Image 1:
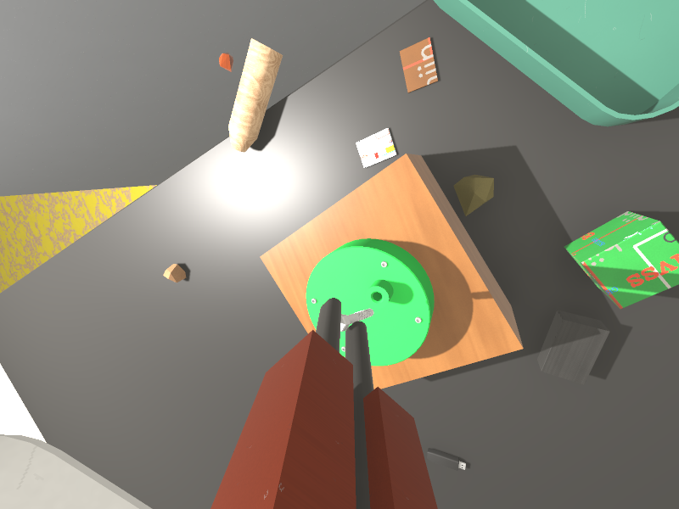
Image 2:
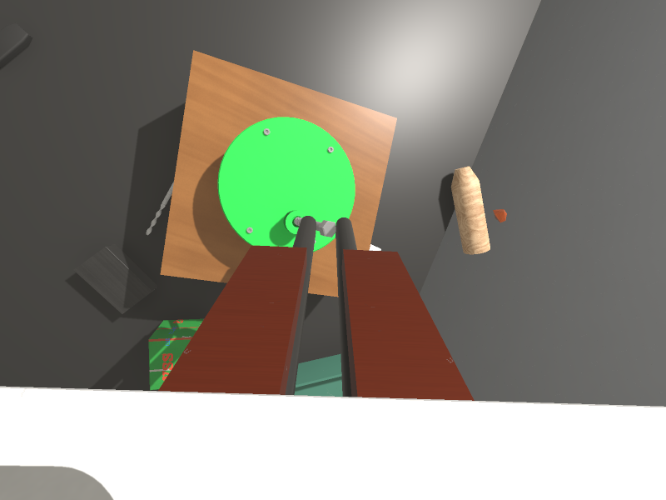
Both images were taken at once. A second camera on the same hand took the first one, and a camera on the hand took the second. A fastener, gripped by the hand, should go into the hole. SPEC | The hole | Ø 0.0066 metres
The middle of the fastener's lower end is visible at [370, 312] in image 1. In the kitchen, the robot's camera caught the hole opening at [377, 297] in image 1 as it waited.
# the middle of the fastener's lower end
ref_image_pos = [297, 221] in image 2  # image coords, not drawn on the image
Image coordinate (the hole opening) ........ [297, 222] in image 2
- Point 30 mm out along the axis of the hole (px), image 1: [362, 318]
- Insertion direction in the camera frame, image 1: [0.39, -0.27, 0.88]
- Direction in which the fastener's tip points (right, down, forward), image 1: [0.53, 0.01, 0.85]
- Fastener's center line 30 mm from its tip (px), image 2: [323, 227]
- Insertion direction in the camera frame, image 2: [-0.27, -0.14, 0.95]
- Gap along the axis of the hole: 16.3 mm
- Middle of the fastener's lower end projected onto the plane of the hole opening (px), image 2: [294, 220]
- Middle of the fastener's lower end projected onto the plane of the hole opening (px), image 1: [377, 301]

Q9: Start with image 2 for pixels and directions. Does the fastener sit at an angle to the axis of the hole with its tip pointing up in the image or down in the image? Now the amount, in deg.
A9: Up, 4°

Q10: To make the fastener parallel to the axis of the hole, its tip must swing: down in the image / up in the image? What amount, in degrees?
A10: Down, 4°

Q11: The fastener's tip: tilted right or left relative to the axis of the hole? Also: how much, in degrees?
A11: Left, 18°

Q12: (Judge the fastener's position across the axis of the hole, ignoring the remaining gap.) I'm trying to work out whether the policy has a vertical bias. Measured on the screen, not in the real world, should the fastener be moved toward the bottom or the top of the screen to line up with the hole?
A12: Bottom
